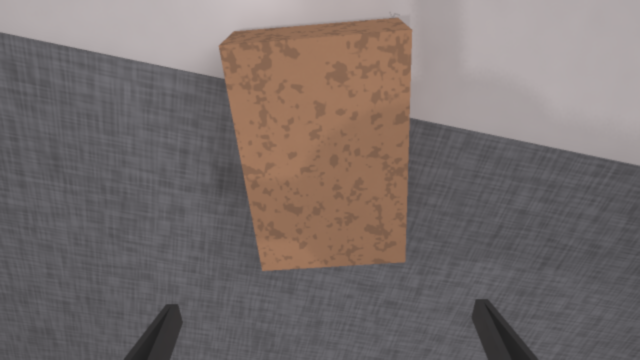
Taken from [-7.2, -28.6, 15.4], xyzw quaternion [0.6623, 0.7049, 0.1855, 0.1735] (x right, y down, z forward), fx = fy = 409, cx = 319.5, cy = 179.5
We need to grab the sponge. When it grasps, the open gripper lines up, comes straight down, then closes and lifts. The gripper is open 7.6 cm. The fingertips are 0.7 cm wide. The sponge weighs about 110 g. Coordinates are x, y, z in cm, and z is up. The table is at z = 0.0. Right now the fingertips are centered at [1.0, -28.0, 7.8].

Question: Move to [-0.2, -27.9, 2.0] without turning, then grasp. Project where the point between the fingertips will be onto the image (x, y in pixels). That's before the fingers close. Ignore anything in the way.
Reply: [327, 168]

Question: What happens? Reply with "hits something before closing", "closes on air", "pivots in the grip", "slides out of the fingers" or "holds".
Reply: holds
